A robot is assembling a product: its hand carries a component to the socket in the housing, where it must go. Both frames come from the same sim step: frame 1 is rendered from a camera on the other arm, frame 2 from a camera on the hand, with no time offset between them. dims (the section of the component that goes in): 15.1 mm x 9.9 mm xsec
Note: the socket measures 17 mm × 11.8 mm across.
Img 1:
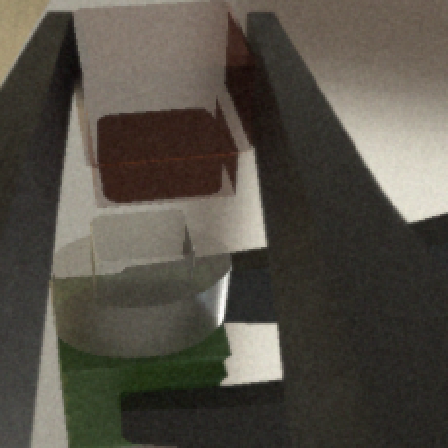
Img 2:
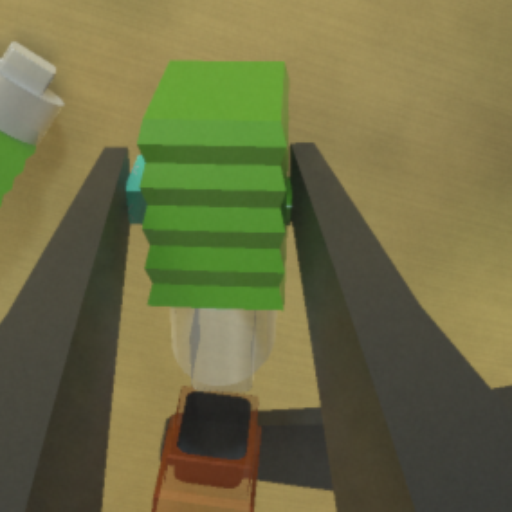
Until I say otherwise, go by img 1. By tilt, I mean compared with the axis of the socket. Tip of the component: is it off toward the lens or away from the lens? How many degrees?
Toward the lens, 7°

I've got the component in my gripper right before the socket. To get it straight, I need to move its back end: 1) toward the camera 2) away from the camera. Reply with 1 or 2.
1

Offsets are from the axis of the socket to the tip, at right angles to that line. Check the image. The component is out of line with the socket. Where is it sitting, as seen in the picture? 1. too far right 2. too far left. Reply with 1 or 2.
2

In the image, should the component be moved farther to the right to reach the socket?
Yes

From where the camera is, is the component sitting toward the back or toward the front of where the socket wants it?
front

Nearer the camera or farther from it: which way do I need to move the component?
Farther from it.

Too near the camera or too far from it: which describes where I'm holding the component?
Too near the camera.
